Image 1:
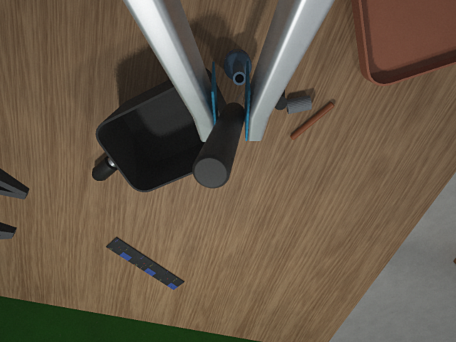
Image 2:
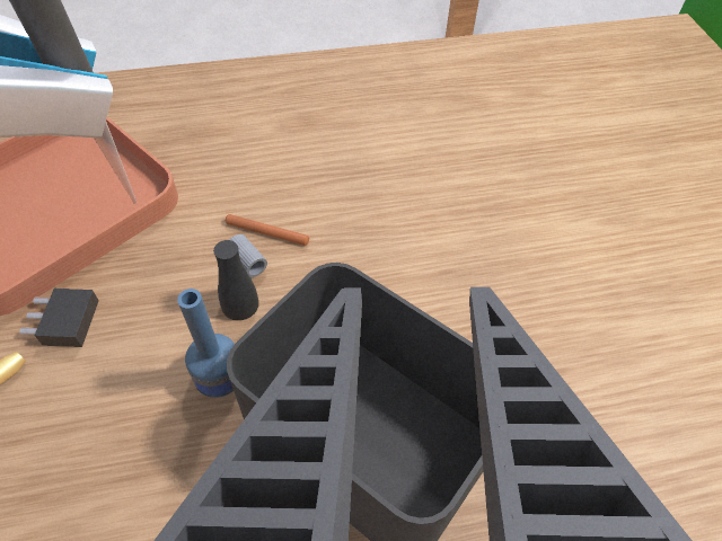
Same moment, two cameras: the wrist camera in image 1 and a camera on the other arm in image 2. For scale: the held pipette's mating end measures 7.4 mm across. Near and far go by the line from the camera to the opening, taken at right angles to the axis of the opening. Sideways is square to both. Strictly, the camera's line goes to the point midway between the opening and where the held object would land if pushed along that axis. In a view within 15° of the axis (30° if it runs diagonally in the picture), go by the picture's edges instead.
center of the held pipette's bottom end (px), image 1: (242, 92)
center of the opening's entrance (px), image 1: (239, 78)
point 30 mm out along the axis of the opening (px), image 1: (240, 86)
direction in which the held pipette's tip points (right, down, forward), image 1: [0.14, -0.44, 0.89]
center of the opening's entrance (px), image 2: (189, 298)
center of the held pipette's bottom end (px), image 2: (135, 202)
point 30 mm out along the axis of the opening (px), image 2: (176, 263)
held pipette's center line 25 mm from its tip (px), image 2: (116, 164)
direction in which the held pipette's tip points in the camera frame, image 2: [-0.04, 0.49, 0.87]
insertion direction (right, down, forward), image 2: [-0.02, 0.60, 0.80]
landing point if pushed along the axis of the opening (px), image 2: (176, 303)
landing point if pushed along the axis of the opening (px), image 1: (239, 71)
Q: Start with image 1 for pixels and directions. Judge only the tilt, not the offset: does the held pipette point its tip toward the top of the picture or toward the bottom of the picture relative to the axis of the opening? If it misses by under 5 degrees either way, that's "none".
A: none
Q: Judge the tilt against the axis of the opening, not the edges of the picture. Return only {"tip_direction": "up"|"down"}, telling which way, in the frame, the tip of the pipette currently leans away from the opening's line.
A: {"tip_direction": "down"}
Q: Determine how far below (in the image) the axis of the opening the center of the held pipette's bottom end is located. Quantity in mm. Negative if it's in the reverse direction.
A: -6.8
